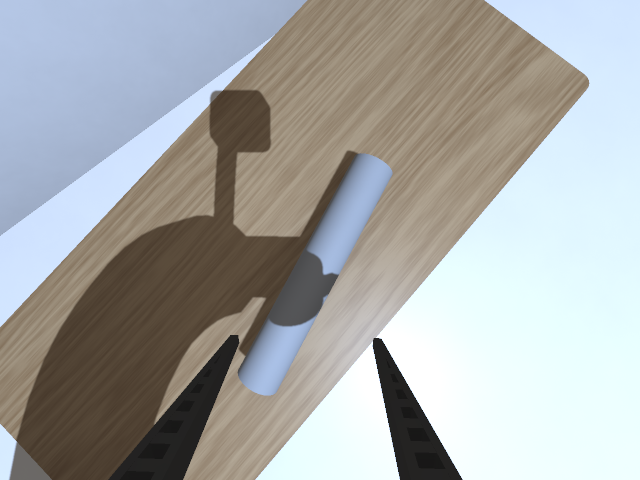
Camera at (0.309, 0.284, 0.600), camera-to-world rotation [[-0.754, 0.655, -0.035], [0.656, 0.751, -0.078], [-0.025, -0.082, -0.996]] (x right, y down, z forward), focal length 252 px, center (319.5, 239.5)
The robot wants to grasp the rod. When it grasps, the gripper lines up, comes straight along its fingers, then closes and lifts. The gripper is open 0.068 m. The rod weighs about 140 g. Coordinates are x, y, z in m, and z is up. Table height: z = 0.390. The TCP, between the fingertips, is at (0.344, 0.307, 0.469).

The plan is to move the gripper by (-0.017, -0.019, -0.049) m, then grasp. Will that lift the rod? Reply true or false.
false

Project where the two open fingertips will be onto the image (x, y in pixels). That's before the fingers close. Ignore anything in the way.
(264, 280) and (360, 282)
